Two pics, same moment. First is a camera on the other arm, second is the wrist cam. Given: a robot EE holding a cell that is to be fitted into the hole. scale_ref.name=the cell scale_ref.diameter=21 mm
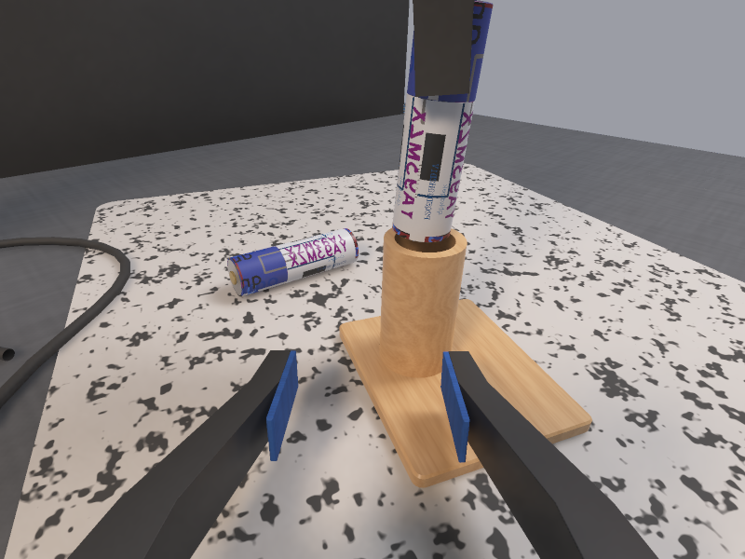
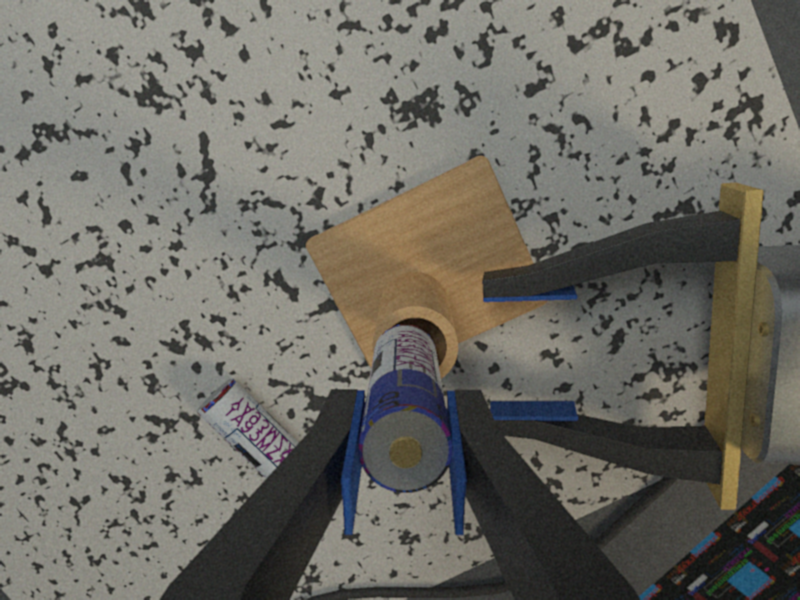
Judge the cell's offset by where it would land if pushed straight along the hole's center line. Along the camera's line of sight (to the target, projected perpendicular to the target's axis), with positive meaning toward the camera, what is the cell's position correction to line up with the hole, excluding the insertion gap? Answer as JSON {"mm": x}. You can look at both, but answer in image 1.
{"mm": 3.4}
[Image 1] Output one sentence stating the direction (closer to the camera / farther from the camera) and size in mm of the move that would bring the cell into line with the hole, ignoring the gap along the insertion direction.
Move it 3.4 mm closer to the camera.
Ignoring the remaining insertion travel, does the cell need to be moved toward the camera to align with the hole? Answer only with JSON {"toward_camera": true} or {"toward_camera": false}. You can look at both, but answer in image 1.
{"toward_camera": true}
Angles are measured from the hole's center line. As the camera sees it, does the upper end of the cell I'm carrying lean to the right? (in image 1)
Yes
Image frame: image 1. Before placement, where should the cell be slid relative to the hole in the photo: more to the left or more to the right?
It should be slid more to the right.
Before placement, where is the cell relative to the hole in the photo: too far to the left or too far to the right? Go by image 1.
It's too far to the left.
